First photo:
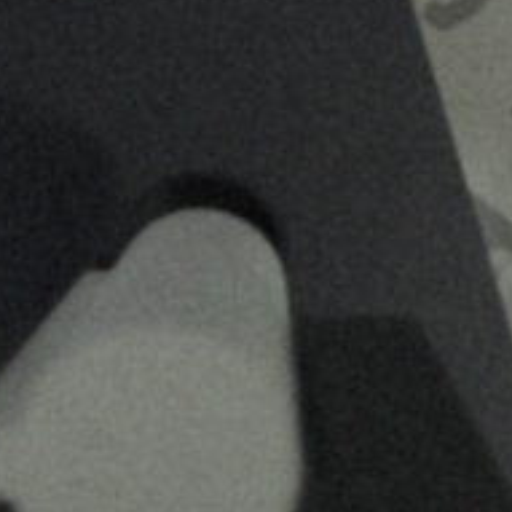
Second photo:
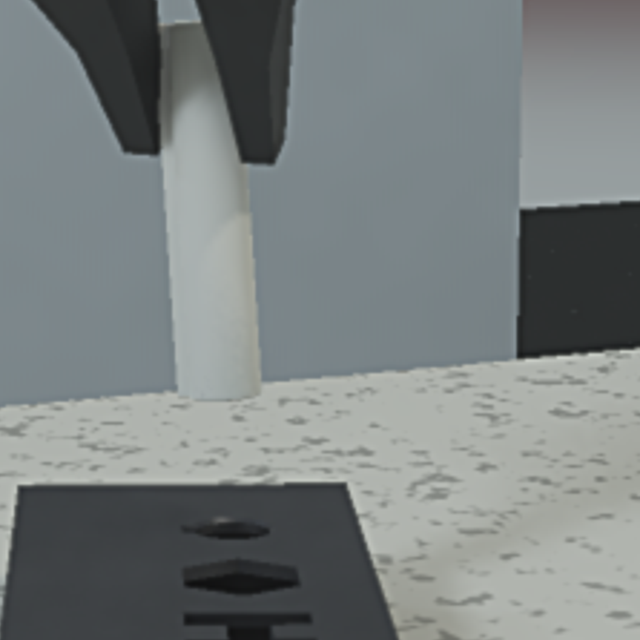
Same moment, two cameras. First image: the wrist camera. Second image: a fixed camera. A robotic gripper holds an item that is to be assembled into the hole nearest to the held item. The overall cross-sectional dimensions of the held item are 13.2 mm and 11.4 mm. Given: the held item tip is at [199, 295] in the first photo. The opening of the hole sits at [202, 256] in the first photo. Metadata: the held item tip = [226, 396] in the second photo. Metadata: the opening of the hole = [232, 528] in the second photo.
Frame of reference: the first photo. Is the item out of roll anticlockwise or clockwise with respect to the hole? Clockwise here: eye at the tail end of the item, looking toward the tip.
Clockwise
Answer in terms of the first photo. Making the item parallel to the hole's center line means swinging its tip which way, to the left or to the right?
Left
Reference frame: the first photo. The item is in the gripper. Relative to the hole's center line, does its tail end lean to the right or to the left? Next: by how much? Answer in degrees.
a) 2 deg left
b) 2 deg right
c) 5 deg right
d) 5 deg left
d
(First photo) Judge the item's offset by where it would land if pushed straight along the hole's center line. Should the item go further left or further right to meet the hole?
right
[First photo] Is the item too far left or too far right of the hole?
left
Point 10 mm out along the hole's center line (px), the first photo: [209, 276]
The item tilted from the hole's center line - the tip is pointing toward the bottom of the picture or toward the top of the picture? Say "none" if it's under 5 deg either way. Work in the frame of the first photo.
none
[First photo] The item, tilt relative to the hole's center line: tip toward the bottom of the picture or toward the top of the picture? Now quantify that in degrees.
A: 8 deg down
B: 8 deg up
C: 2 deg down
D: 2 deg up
C
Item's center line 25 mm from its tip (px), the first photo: [185, 346]
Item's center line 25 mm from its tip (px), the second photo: [215, 239]
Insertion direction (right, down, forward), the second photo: [0.00, 0.99, 0.16]
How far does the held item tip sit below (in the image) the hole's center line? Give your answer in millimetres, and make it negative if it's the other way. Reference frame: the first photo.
0
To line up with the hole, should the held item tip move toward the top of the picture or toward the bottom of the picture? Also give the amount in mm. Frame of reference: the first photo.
0 mm
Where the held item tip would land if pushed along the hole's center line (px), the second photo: [225, 527]
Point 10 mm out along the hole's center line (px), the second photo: [232, 467]
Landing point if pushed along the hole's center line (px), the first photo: [185, 251]
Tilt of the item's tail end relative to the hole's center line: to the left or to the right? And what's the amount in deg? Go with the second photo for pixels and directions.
4 deg left
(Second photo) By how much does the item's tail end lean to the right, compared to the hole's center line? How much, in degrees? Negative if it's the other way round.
-4
